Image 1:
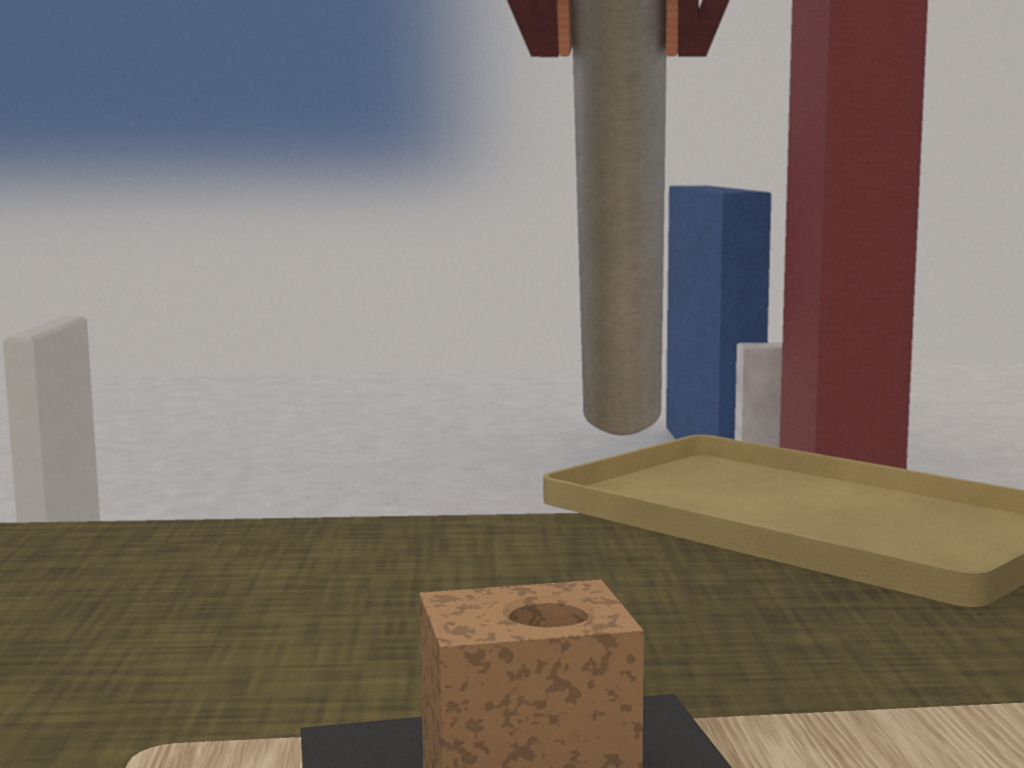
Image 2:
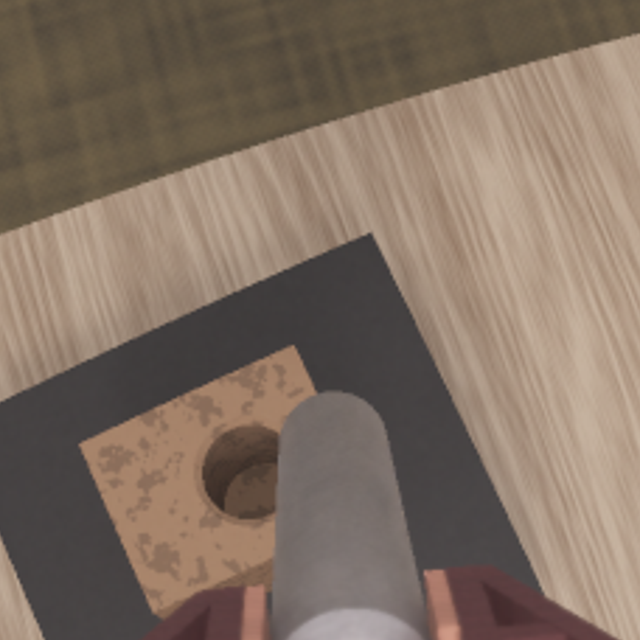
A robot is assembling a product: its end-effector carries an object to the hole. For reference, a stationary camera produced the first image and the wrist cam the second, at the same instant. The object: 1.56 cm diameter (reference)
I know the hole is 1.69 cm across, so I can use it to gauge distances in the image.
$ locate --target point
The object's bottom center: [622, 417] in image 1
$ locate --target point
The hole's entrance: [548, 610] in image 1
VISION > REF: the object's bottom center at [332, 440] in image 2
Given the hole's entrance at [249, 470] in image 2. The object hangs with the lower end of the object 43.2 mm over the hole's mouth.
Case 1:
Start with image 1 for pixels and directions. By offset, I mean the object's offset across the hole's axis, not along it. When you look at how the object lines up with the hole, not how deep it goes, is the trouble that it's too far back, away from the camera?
No

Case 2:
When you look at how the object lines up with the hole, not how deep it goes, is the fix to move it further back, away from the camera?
Yes

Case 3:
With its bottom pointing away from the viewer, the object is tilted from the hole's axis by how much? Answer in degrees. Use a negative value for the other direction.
26

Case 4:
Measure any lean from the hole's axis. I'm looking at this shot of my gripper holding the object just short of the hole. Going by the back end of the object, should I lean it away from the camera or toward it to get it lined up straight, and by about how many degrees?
Away from the camera, 26°
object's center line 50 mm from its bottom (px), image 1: [620, 195]
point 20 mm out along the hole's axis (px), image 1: [548, 519]
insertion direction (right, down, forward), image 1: [0.01, 0.99, 0.17]
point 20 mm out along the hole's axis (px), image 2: [238, 448]
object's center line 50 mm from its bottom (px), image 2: [342, 549]
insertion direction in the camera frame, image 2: [-0.01, 0.05, 1.00]
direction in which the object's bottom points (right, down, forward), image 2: [-0.07, -0.39, 0.92]
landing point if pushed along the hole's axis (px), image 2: [341, 490]
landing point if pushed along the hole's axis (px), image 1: [620, 622]

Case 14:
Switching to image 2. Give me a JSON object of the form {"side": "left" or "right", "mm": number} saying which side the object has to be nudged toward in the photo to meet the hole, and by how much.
{"side": "left", "mm": 16.0}

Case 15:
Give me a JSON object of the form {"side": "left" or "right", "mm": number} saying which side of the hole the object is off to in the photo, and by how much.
{"side": "right", "mm": 16.0}

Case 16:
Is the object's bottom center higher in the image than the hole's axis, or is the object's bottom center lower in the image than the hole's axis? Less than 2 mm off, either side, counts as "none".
lower

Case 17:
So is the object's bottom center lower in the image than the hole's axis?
yes
